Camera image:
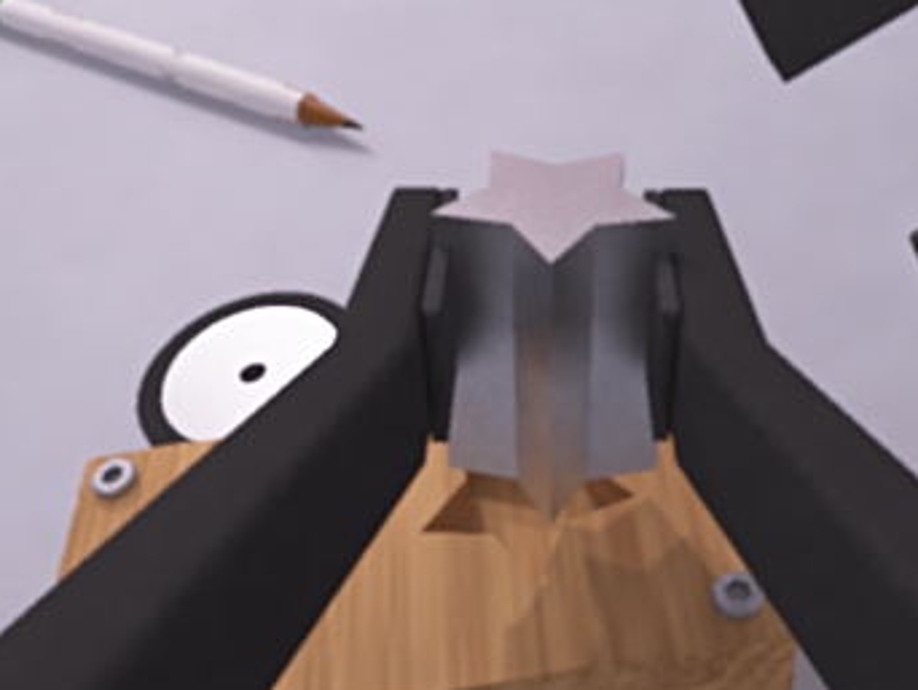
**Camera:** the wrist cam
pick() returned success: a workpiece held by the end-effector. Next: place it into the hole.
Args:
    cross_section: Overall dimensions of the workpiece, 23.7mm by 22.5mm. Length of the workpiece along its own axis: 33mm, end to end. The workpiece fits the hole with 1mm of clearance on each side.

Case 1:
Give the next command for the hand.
Swing the workpiece's back end 9° left and 10° towards the camera, pivoting on its leading end. Roll it 7° counterclockwise, as seen from its back end. Move the workpiece 4.4 mm left and 4.4 mm away from the camera. Then guide it straight in.
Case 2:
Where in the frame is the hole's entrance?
(525, 484)
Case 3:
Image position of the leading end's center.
(553, 445)
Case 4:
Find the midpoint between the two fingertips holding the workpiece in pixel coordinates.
(551, 249)
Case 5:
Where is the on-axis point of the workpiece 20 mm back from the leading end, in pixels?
(554, 305)
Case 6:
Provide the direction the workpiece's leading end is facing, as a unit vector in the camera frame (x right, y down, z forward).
[-0.03, 0.84, 0.54]
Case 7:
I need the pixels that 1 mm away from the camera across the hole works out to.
6.5
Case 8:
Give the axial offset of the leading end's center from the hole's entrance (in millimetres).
12.4
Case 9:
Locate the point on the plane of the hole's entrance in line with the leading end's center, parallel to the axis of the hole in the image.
(565, 505)
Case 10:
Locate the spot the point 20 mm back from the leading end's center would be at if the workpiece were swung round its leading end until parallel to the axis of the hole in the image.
(531, 330)
